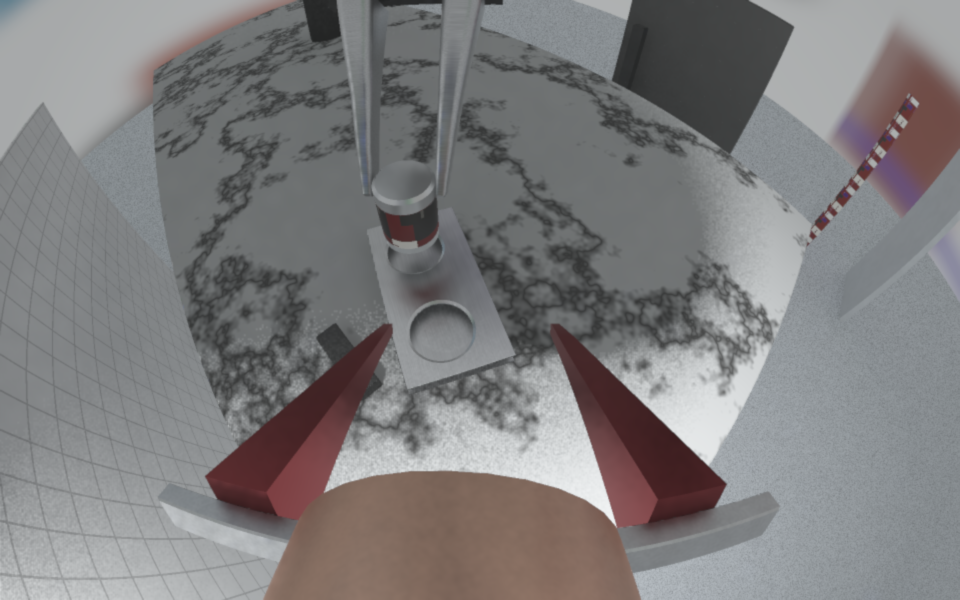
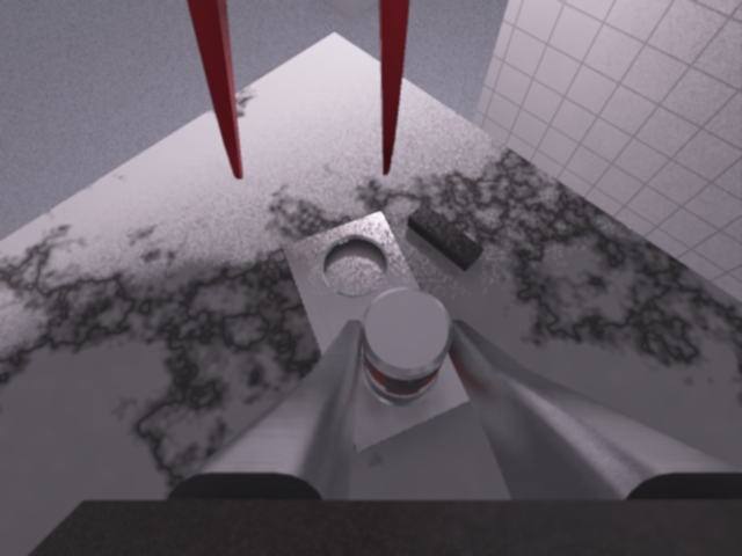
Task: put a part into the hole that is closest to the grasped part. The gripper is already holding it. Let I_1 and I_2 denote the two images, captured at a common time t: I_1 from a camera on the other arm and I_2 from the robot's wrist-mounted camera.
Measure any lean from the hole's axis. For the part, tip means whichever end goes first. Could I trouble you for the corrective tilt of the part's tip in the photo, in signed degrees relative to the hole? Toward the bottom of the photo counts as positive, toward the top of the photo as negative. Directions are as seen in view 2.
-3°
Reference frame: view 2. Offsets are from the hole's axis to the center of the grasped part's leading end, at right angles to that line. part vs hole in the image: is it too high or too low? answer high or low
low
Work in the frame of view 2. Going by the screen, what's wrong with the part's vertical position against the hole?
It's low
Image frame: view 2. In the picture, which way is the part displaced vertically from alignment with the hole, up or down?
Down
